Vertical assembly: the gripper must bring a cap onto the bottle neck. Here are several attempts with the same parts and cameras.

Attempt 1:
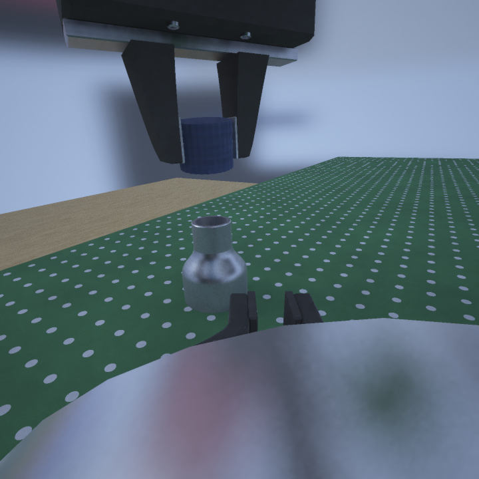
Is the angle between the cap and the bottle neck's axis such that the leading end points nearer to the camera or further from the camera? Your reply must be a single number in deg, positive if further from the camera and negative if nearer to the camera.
9
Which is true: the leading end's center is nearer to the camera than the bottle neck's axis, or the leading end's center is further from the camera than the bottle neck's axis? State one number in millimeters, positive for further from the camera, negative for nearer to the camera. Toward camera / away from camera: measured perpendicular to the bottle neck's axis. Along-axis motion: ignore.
-0.1

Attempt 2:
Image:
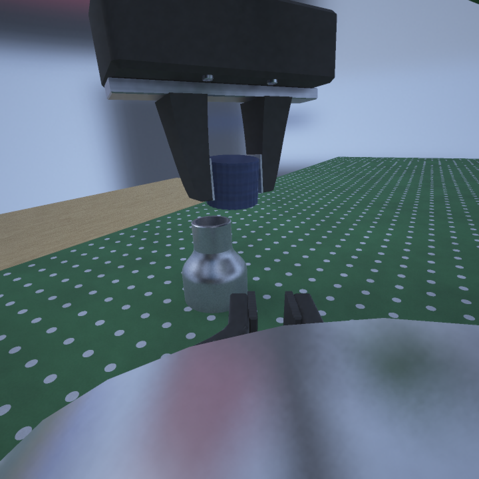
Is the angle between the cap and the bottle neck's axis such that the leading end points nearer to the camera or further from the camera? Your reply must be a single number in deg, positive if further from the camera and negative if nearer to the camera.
4
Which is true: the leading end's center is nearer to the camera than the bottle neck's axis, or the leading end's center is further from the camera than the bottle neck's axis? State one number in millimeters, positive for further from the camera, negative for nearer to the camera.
-2.6

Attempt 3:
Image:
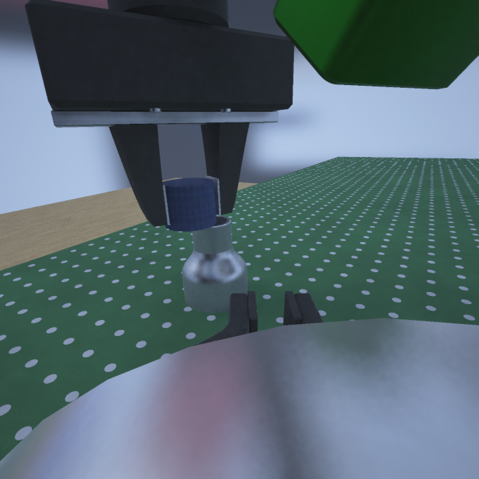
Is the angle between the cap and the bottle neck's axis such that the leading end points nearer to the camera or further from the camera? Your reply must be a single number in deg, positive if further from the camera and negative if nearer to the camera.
0
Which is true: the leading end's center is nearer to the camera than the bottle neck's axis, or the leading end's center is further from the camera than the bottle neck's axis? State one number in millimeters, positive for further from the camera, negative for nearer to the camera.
-2.5

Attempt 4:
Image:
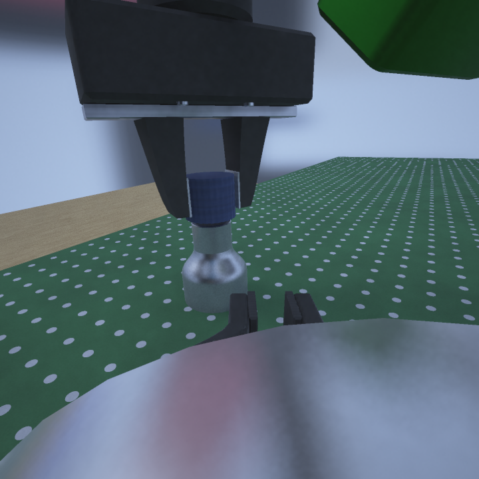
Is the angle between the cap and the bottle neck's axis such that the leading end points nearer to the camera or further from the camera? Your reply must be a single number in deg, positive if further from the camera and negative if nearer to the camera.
0
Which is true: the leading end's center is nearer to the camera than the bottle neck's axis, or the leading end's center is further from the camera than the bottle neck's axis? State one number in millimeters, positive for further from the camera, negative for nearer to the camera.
0.0

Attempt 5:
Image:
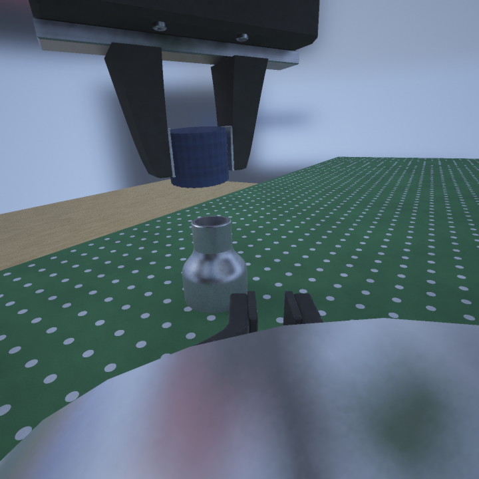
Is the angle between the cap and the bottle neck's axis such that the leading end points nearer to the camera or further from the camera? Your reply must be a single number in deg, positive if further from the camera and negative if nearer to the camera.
6
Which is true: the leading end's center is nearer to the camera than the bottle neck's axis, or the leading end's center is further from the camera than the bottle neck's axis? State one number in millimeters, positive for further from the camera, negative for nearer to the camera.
-14.8

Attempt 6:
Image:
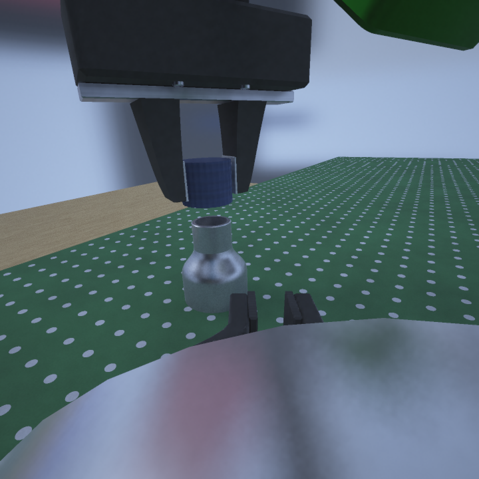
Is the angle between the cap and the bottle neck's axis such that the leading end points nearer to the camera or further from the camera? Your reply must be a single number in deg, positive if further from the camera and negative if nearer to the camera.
0
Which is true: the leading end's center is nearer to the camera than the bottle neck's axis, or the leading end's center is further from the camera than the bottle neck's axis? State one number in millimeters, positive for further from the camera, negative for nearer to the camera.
3.0

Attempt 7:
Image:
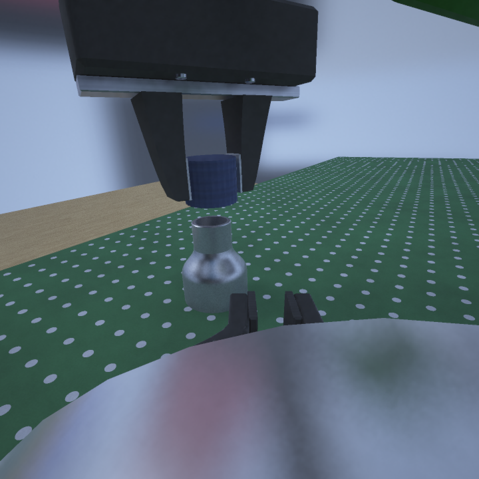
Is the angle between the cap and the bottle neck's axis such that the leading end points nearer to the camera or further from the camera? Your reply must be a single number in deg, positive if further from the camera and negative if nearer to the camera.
2
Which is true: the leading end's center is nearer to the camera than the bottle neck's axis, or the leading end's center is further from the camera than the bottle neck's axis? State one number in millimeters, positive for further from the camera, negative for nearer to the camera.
-2.9

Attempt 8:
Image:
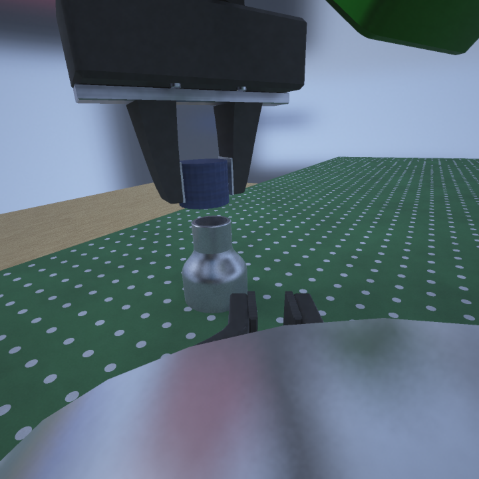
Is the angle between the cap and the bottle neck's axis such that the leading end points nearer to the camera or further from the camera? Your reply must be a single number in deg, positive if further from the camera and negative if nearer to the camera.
0
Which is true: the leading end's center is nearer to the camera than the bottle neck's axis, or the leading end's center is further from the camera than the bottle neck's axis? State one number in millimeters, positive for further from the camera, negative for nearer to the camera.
3.4
